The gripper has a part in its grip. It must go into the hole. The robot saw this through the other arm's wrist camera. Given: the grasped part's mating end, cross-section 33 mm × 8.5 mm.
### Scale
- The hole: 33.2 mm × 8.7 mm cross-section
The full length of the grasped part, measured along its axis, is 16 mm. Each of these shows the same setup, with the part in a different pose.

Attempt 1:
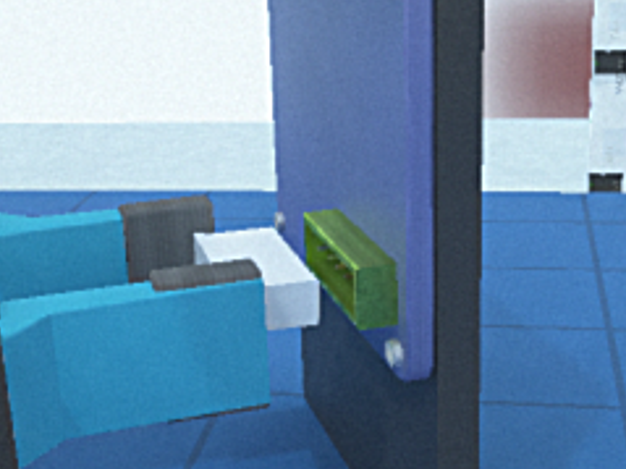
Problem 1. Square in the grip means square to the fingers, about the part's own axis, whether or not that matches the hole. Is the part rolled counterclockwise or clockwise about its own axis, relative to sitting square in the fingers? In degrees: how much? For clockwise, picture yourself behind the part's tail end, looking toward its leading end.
0°

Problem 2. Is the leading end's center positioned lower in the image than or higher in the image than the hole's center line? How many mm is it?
0.1 mm lower

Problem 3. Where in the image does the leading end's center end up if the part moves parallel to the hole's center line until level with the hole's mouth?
[328, 268]

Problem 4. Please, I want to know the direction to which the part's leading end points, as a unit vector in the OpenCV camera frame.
[0.97, -0.12, 0.19]

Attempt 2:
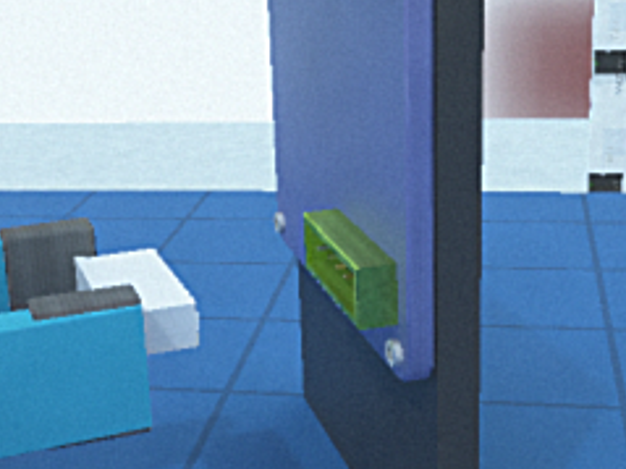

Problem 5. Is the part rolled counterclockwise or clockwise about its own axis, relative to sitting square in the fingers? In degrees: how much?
0°

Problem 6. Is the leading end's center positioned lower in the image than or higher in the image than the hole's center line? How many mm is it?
1.3 mm lower

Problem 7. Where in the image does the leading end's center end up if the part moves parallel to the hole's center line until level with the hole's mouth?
[320, 275]

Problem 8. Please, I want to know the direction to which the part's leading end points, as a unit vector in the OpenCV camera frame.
[0.95, -0.14, 0.27]

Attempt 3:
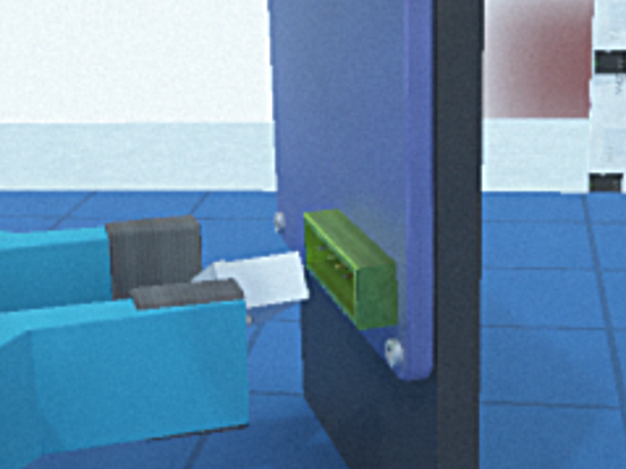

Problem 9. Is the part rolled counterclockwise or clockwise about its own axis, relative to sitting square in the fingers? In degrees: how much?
29° counterclockwise

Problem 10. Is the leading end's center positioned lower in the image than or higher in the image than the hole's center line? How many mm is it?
3.2 mm lower

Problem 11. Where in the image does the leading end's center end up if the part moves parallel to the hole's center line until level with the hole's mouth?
[329, 284]

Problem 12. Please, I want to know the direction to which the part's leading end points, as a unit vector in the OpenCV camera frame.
[0.94, -0.14, 0.31]

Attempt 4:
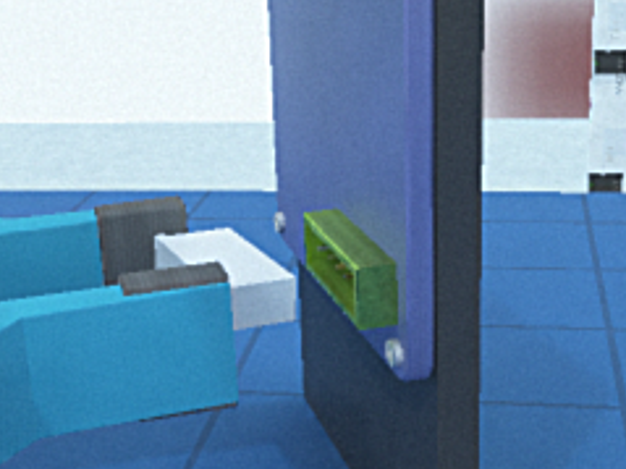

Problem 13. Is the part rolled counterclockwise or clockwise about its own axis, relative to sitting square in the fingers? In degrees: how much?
0°

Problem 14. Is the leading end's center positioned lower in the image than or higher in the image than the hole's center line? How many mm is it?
1.0 mm higher

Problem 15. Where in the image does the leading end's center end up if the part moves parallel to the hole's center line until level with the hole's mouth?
[316, 264]

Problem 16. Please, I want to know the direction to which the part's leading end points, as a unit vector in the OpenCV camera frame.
[0.92, -0.14, 0.36]

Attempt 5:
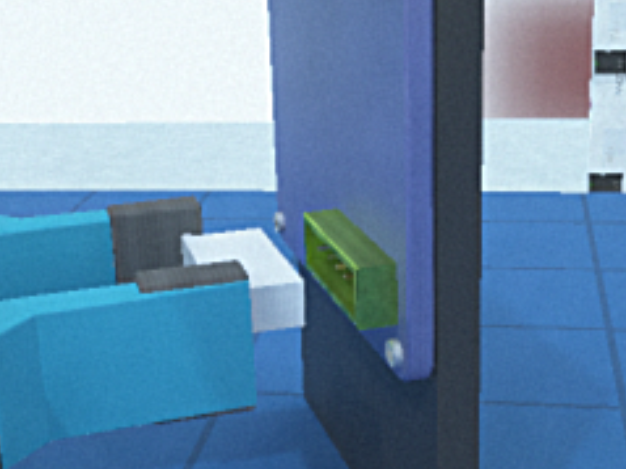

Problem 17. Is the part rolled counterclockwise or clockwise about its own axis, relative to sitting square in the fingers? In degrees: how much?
0°

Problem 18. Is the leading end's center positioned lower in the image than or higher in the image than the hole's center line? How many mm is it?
0.0 mm

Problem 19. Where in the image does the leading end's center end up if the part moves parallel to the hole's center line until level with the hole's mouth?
[328, 267]

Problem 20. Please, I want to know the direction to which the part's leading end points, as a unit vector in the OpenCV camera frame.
[0.97, -0.12, 0.19]

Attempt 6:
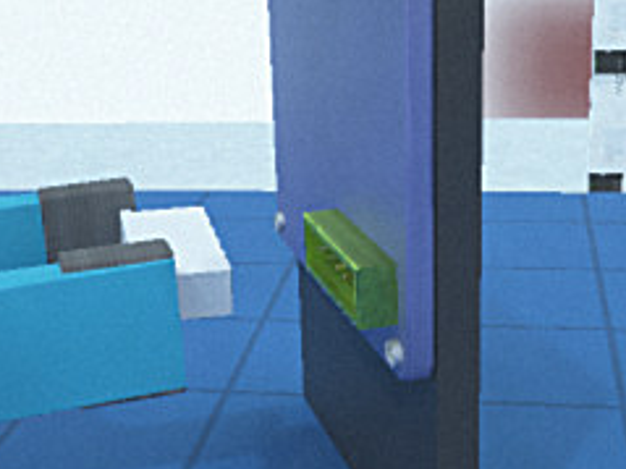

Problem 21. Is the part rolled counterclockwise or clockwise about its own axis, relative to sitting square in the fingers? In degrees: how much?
4° clockwise

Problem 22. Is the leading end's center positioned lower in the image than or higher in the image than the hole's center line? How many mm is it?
4.7 mm higher

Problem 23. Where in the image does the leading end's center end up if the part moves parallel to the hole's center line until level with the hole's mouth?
[330, 242]

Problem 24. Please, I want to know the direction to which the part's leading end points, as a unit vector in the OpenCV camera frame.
[0.98, -0.09, 0.16]

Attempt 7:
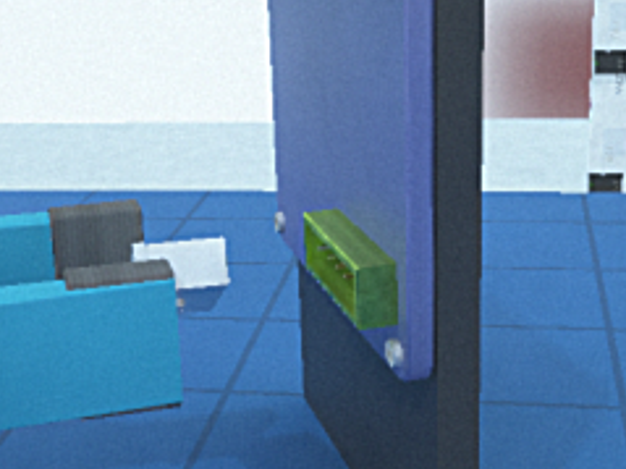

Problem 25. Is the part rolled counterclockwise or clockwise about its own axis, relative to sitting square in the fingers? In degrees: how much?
29° counterclockwise

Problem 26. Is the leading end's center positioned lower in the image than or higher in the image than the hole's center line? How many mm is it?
1.0 mm higher

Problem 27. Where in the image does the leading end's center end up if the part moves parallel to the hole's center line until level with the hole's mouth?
[323, 263]

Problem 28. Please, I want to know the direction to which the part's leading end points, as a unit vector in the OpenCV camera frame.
[0.99, -0.10, 0.13]
